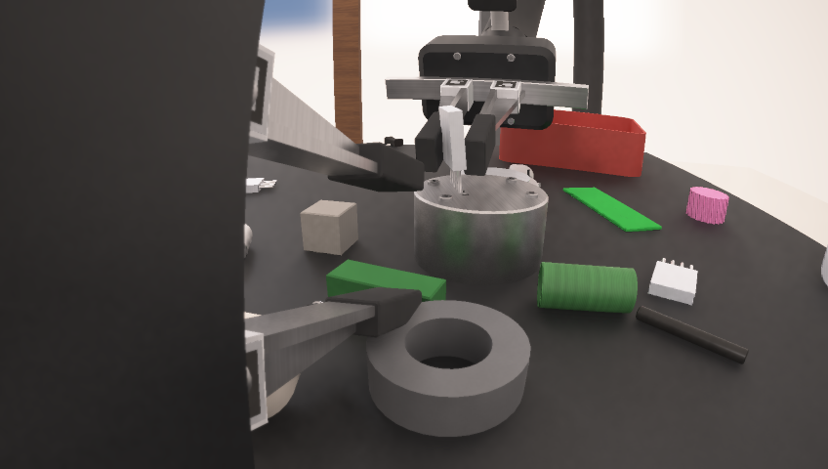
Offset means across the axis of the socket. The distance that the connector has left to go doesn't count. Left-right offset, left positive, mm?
2.1 mm

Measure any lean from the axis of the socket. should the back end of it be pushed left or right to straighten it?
right

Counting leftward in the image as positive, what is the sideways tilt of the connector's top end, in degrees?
5.6°
